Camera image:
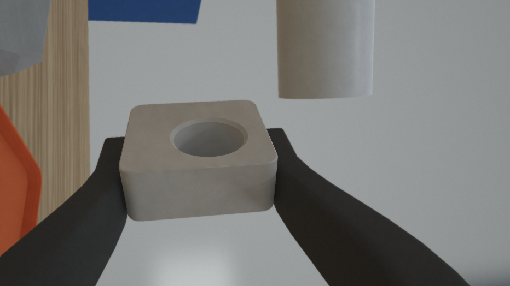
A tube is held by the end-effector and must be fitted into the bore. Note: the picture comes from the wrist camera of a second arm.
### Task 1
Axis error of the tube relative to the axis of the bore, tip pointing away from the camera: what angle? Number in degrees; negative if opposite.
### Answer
-20.9
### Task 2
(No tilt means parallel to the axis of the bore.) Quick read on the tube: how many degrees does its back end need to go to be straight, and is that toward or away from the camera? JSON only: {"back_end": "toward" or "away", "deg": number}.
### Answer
{"back_end": "toward", "deg": 20.9}
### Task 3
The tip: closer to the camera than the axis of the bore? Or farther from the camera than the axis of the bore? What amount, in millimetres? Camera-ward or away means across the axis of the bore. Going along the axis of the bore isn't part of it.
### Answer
15.8 mm closer
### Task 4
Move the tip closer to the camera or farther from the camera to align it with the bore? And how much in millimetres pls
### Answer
15.8 mm farther
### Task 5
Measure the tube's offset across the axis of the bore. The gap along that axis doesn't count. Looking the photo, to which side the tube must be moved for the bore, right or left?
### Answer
Left
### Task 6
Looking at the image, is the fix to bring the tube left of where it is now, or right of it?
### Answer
The fix is to bring it left.
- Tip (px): (323, 95)
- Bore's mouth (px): (209, 135)
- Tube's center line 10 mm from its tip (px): (323, 45)
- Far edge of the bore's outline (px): (213, 119)
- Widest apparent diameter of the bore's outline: 71 px
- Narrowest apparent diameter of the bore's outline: 35 px
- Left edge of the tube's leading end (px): (278, 97)
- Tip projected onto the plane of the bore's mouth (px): (311, 174)
